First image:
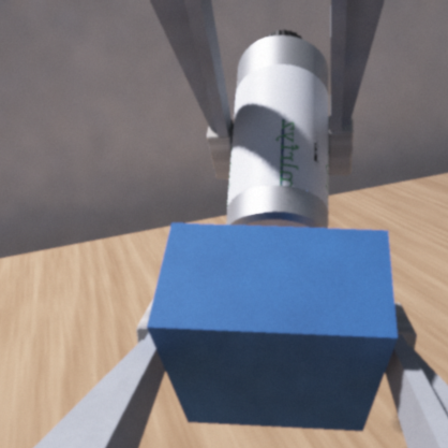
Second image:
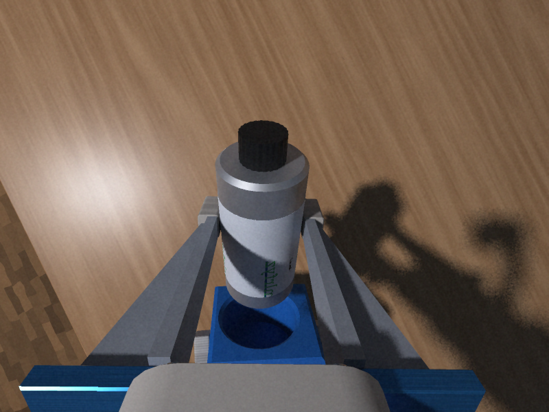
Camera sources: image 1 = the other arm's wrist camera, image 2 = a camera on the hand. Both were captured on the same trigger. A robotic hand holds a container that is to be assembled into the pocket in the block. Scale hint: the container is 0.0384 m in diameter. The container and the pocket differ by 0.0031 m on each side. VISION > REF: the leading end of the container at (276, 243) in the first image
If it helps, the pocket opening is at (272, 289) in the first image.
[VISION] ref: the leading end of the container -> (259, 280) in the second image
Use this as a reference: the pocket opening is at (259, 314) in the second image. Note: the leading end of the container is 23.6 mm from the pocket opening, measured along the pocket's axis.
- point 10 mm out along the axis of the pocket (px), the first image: (274, 267)
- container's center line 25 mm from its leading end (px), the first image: (278, 185)
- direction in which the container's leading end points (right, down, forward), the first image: [-0.03, 0.95, -0.31]
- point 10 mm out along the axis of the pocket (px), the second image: (259, 302)
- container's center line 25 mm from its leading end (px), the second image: (260, 251)
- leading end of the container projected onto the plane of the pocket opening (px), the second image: (258, 311)
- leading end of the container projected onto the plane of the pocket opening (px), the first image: (272, 294)
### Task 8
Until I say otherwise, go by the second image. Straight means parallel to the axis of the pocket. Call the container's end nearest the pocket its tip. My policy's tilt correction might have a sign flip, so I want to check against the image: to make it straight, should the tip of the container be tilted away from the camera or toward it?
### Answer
The tip should be tilted toward the camera.
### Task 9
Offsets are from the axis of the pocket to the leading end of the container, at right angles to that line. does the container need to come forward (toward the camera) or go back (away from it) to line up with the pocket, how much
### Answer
forward, 2.6 mm
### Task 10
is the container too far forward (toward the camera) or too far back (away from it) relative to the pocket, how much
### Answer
too far back, 2.6 mm
